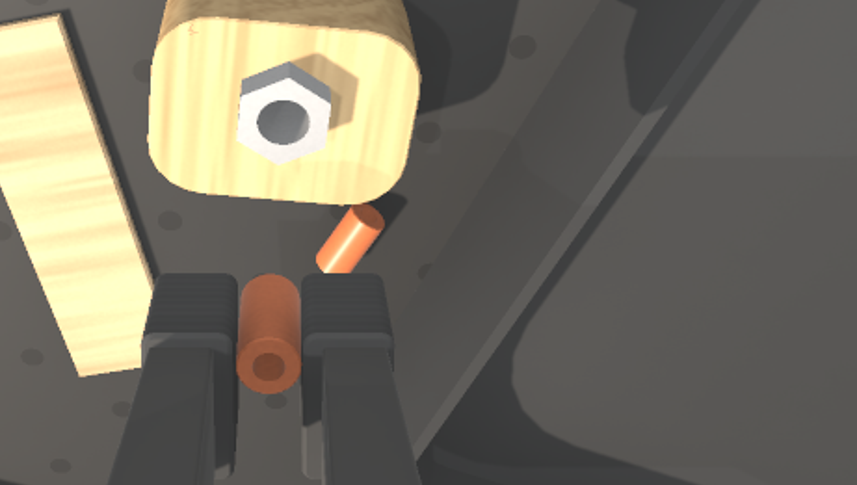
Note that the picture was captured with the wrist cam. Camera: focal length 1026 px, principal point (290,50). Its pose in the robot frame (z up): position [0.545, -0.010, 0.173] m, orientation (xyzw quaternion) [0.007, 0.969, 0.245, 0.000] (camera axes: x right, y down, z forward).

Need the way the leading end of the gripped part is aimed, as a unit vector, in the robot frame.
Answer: [0.01, 0.19, -0.98]

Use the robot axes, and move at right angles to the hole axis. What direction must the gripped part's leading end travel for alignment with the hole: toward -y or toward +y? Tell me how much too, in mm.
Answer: -y, 3.1 mm

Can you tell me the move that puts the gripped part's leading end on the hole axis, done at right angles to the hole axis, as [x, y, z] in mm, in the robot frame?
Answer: [-1.7, -3.1, 0.0]

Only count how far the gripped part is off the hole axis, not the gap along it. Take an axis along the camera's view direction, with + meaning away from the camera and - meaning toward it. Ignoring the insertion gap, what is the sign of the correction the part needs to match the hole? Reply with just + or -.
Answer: -

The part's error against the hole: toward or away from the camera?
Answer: Away

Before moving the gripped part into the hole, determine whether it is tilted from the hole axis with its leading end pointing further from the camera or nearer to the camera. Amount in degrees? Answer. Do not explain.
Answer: further, 11°

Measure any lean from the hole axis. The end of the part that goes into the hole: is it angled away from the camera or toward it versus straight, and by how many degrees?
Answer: Away from the camera, 11°
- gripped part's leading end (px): (270,300)
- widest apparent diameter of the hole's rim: 53 px
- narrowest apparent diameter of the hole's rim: 45 px
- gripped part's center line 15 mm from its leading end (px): (268,366)
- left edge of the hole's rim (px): (256,122)
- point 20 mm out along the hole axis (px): (283,195)
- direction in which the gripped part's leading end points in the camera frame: [-0.01, -0.30, 0.95]

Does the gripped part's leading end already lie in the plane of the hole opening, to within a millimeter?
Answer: no
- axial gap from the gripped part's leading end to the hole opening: 39.1 mm
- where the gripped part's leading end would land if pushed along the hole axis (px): (273,138)
